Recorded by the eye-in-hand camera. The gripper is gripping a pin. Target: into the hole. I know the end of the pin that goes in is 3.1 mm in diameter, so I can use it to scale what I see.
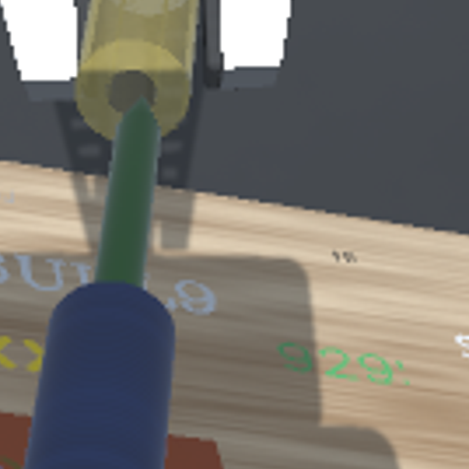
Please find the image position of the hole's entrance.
(132, 92)

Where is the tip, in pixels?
(142, 99)

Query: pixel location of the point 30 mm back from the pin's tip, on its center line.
(109, 350)

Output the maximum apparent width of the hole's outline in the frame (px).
51 px

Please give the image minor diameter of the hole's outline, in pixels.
46 px

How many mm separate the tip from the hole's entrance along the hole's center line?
2.2 mm

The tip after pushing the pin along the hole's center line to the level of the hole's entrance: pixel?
(144, 84)

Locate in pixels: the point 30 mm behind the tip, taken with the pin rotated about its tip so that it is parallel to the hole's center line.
(109, 350)

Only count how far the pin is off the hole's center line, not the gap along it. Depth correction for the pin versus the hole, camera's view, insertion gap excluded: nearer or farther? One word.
farther

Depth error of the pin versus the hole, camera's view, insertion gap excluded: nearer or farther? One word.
nearer

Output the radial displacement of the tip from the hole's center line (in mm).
1.1 mm
